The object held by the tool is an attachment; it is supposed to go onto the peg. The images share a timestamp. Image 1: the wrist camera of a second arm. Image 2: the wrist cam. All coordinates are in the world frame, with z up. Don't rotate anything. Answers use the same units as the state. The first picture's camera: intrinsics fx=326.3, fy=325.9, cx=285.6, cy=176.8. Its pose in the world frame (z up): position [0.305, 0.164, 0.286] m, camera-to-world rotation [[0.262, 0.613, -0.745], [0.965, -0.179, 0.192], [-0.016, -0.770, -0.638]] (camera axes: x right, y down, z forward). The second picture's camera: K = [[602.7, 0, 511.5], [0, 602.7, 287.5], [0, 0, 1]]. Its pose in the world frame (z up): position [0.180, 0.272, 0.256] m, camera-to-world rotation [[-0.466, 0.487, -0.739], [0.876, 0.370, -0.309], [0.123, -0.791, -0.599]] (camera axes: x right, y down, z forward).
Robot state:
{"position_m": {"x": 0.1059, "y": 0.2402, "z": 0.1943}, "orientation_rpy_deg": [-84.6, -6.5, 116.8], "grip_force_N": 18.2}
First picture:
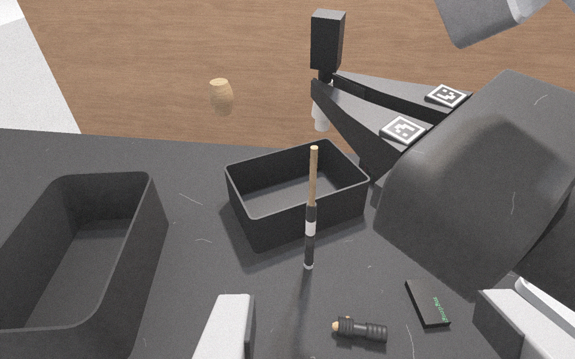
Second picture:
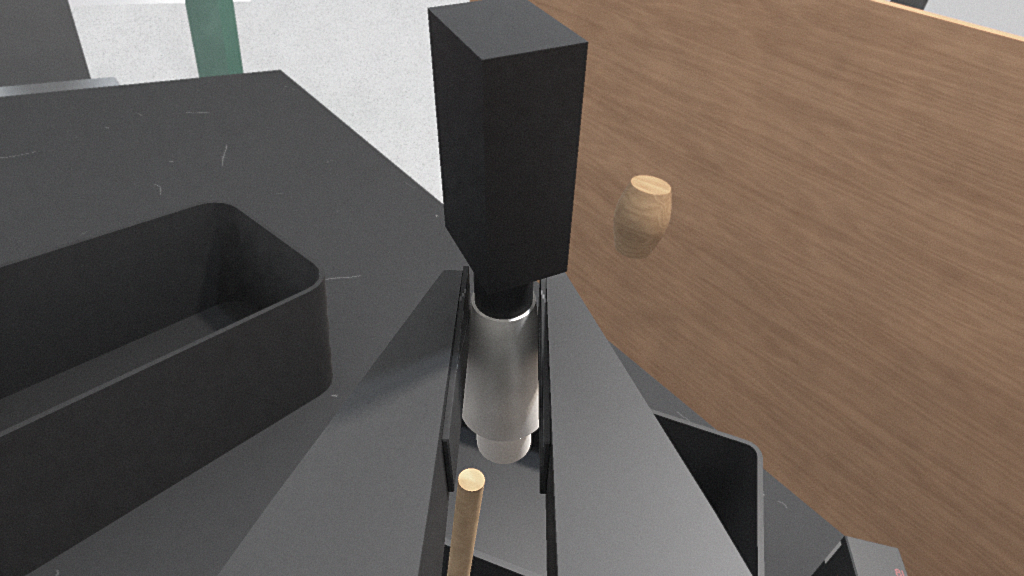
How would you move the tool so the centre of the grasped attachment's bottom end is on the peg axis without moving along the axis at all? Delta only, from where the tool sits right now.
{"x": 0.0007, "y": -0.0057, "z": 0.0000}
